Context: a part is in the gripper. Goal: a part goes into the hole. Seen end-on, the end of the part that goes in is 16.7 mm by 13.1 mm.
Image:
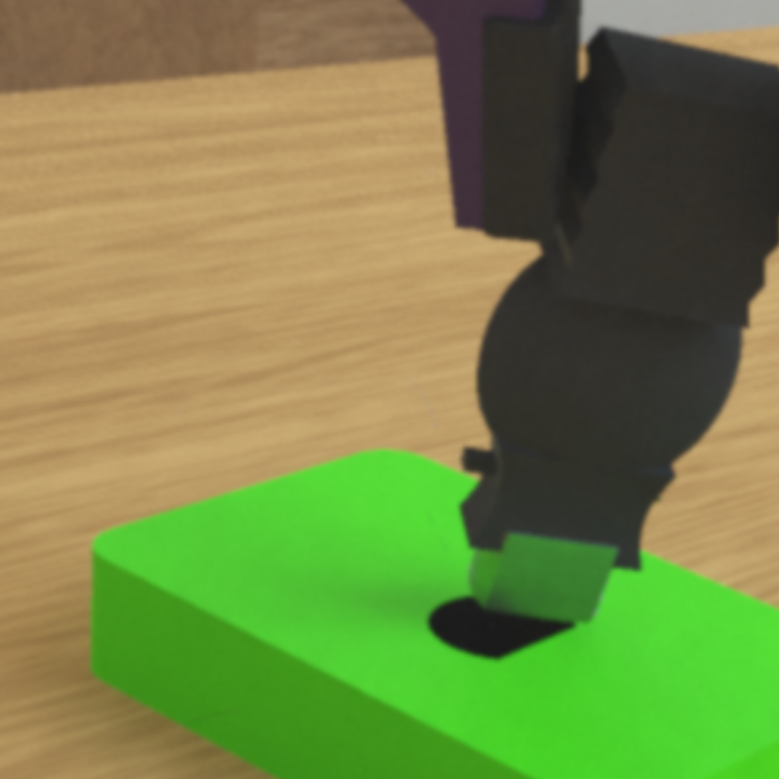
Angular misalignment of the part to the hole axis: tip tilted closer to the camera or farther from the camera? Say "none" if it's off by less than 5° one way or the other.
farther

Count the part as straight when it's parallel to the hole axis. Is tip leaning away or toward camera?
away

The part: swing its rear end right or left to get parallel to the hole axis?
left

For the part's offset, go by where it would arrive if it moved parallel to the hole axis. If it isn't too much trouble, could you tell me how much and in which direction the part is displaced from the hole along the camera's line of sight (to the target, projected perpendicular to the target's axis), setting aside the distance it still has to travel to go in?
2.0 mm away from the camera

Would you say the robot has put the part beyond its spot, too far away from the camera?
Yes

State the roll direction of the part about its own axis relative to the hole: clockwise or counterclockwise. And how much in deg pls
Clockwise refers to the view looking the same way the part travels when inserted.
clockwise, 37°

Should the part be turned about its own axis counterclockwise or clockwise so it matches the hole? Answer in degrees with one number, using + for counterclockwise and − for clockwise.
37

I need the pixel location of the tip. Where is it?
(531, 595)

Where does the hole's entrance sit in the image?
(503, 626)

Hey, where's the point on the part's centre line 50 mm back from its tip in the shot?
(651, 240)

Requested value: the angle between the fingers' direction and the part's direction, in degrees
19°

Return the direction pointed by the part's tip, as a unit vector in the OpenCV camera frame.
[-0.29, 0.80, 0.52]

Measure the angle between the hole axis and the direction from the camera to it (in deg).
64°

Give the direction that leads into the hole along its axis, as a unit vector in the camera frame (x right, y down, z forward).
[-0.11, 0.90, 0.41]

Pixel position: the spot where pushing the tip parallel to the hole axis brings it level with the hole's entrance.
(528, 622)

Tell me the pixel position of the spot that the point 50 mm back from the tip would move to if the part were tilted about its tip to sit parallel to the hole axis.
(571, 202)

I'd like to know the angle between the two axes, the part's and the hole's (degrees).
14°
